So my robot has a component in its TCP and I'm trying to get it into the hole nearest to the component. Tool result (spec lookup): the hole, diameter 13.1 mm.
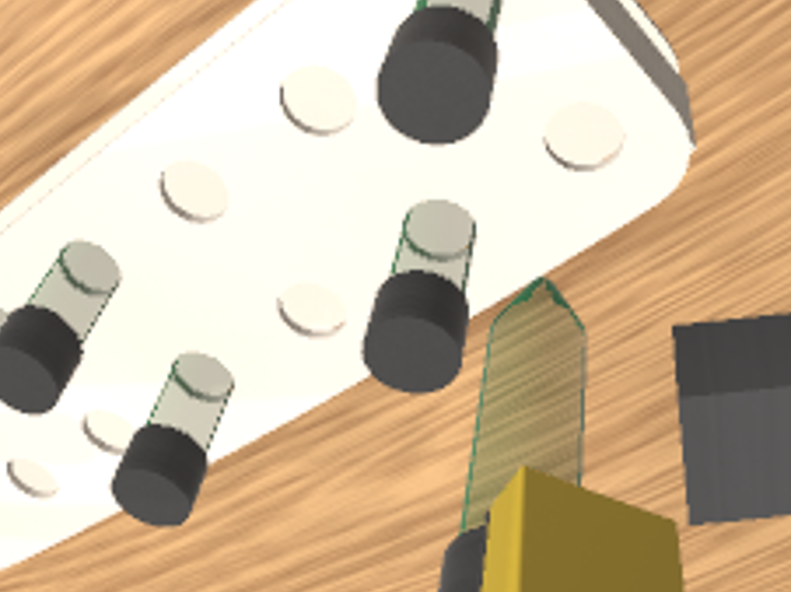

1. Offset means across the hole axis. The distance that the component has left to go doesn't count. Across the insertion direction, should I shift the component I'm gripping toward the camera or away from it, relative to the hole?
I should shift it toward the camera.
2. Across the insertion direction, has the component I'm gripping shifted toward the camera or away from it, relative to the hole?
It has shifted away from the camera.
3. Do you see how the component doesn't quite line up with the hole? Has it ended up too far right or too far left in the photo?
It's ended up too far left.
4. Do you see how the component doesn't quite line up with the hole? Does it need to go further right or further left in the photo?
It needs to go further right.
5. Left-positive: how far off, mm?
5 mm
